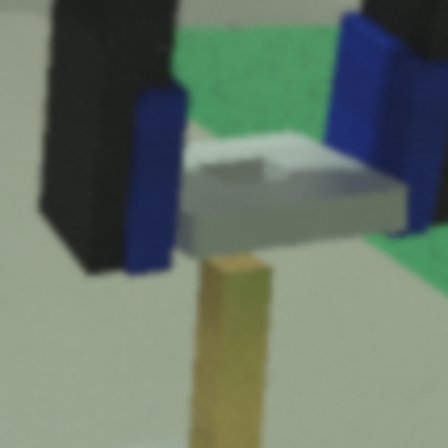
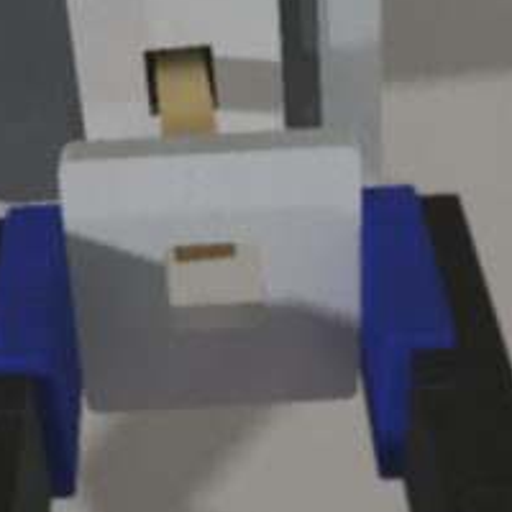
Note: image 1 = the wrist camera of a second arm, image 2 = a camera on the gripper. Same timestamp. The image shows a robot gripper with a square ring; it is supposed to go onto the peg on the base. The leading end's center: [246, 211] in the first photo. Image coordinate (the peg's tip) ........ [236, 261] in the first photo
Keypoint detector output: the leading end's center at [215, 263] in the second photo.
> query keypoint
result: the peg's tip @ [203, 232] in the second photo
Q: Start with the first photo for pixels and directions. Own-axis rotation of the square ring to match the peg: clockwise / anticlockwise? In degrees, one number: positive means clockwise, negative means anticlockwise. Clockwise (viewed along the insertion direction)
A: -2
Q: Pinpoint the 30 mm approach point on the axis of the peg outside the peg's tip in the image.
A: [250, 47]
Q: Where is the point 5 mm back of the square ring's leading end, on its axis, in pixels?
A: [247, 176]
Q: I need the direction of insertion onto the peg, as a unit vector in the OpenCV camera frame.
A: [-0.05, 0.97, 0.24]
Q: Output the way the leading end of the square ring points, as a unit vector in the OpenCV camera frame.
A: [-0.01, 0.97, 0.25]
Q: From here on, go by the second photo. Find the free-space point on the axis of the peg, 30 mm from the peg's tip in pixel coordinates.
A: [222, 366]
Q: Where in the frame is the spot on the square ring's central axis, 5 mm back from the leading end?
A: [216, 283]
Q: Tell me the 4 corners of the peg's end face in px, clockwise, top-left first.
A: [169, 207], [231, 201], [236, 256], [175, 263]
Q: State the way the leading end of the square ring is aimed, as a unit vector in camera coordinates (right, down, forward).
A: [-0.04, -0.49, 0.87]
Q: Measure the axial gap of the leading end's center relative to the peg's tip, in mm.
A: 7.2
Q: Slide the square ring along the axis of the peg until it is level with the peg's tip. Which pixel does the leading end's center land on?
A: [210, 235]
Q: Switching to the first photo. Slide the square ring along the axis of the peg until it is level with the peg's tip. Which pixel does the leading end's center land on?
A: [243, 261]
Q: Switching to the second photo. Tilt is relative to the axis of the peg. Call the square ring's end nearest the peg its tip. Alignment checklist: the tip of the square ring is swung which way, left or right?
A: right
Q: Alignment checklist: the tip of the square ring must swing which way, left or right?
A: left
